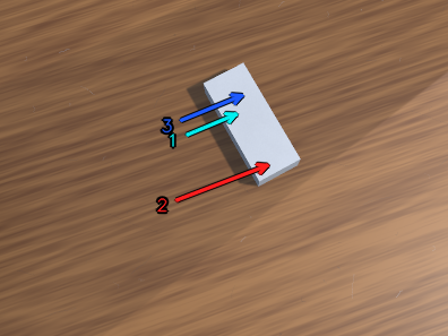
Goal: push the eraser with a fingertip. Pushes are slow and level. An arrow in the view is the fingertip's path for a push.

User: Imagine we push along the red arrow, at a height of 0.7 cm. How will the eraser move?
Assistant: It slides, and turns counterclockwise by about 35° (seen from above).
